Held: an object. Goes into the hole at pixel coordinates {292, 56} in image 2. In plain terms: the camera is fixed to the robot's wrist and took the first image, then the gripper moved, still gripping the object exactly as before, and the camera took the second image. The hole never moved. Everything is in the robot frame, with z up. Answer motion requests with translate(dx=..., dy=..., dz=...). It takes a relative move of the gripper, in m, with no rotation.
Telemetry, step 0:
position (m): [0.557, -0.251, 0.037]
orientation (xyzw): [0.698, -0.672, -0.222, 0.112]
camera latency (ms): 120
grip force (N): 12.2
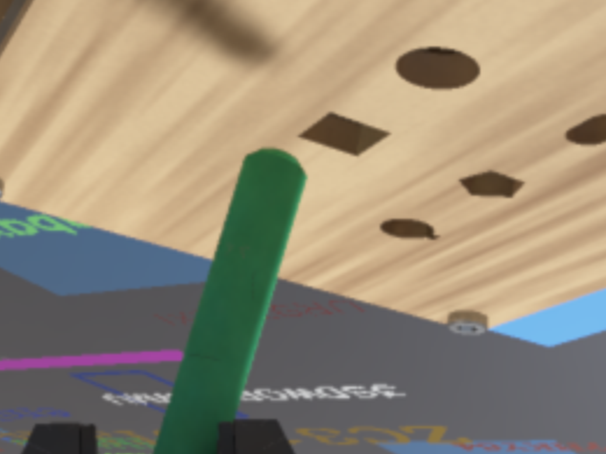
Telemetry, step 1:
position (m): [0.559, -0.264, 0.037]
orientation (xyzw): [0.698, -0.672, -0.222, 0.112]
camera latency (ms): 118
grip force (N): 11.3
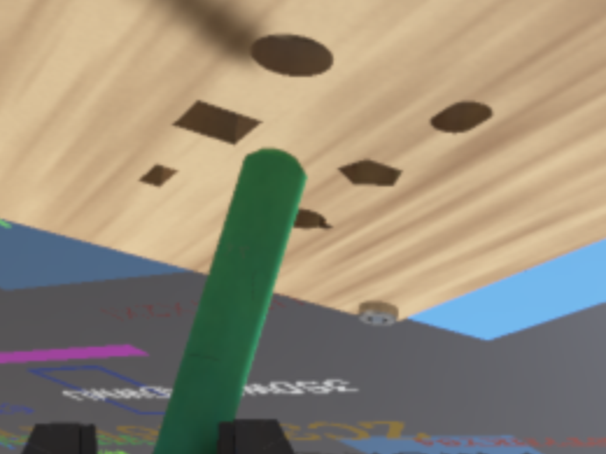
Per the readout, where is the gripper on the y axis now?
-0.264
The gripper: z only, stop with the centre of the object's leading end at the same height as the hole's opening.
translate(dx=0.000, dy=0.000, dz=-0.007)
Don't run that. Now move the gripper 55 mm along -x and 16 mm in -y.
translate(dx=-0.055, dy=-0.016, dz=0.000)
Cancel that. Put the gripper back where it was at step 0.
translate(dx=-0.002, dy=0.013, dz=0.000)
